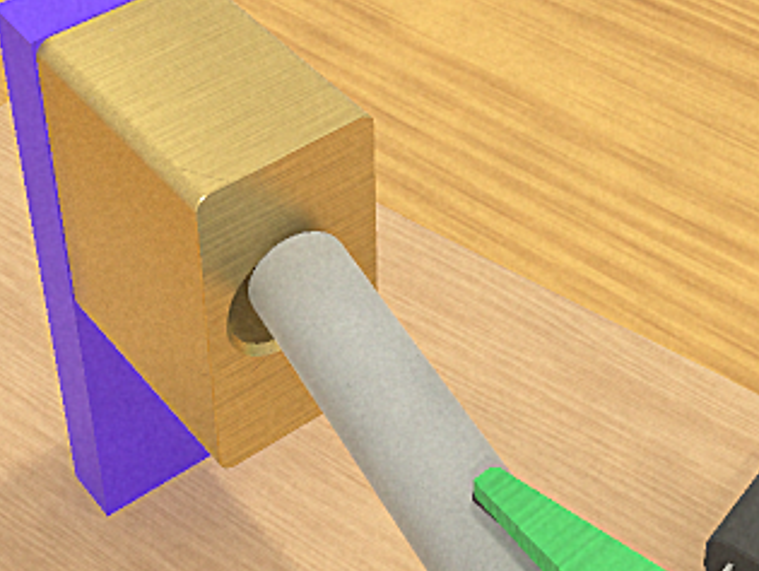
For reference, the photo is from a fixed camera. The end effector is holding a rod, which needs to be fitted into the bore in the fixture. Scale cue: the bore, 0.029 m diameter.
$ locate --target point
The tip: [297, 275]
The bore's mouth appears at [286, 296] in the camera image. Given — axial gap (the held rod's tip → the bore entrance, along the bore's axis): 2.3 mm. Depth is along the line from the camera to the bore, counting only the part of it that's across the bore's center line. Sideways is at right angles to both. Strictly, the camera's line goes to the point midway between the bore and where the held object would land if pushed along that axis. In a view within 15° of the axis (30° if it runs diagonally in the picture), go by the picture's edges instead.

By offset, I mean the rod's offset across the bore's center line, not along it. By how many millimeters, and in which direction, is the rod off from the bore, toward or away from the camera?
5.7 mm toward the camera

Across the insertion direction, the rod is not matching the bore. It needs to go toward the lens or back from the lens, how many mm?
Back from the lens, 5.7 mm.

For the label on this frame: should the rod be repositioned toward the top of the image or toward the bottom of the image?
Bottom

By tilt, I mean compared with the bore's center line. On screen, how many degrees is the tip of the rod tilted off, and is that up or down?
8°, up

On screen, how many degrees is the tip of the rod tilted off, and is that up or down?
8°, up

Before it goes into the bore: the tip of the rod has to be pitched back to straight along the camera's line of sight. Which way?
Toward the lens

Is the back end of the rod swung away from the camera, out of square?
No

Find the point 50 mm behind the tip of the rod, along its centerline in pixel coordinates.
[401, 424]

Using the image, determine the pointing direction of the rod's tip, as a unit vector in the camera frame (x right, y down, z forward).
[-0.46, -0.51, 0.72]

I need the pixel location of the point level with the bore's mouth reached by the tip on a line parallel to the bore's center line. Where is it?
[291, 269]

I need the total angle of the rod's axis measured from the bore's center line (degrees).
10°
